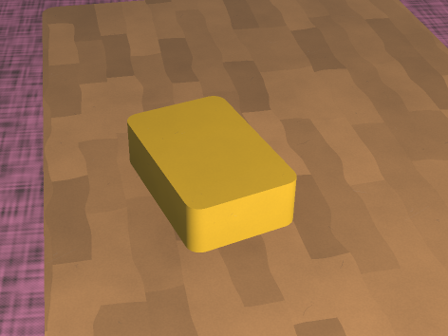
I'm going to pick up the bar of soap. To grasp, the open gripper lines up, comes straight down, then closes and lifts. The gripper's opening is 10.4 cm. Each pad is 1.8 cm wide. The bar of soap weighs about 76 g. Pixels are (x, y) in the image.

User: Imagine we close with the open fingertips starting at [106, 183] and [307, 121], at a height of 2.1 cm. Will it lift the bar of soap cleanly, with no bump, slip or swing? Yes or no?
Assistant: Yes
